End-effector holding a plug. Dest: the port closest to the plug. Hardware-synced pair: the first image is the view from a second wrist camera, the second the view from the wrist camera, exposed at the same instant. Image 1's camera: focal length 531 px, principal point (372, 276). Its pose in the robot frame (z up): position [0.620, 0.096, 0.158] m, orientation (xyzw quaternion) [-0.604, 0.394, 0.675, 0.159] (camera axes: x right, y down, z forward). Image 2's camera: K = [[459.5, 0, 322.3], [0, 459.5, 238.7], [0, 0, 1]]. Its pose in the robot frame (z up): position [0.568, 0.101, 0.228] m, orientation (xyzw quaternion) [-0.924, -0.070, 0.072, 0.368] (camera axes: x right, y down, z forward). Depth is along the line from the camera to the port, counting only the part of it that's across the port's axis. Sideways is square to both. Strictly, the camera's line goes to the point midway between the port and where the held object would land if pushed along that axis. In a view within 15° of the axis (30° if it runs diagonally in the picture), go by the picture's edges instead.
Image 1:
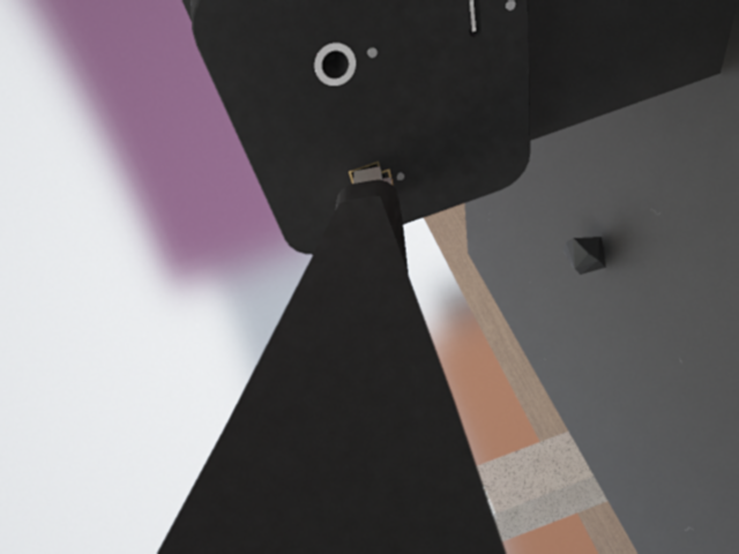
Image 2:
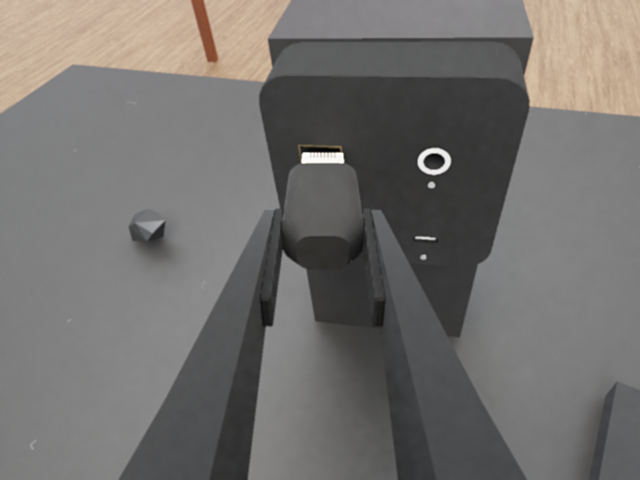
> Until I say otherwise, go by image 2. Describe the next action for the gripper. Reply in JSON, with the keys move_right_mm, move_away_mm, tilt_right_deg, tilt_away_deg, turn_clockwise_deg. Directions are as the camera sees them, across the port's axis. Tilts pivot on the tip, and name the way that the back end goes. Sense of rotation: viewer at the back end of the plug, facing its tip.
{"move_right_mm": -1.1, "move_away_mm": 0.4, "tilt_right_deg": -7, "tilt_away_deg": 16, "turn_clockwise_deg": -4}
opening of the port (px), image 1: (369, 187)
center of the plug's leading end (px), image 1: (371, 189)
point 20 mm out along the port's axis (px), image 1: (391, 231)
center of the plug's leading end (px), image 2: (322, 163)
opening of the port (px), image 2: (320, 156)
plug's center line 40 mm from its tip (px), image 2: (322, 237)
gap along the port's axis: 3.1 mm
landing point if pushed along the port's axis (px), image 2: (324, 156)
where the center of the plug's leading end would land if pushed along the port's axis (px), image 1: (368, 183)
